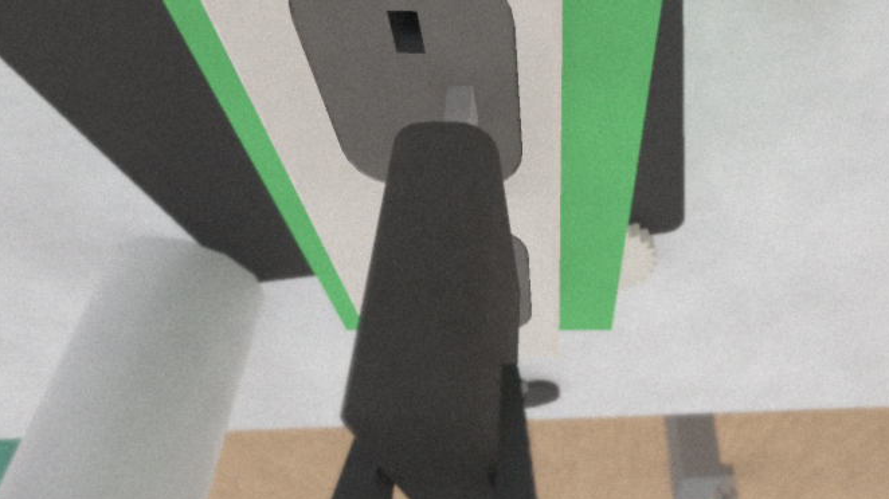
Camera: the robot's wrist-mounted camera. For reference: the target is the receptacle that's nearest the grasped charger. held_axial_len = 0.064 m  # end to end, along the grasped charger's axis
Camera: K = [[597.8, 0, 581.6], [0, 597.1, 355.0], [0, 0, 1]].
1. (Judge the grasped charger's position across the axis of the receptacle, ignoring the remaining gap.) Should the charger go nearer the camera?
Yes

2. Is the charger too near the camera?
No

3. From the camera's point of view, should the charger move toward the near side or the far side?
Toward the near side.

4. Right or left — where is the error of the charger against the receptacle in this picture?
Right

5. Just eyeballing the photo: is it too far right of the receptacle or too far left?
It's too far right.

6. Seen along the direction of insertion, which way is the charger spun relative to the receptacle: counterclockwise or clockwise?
It's spun counterclockwise.

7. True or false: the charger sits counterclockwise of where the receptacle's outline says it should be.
True.

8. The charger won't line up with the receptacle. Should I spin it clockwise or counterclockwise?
Spin it 2.4° clockwise.
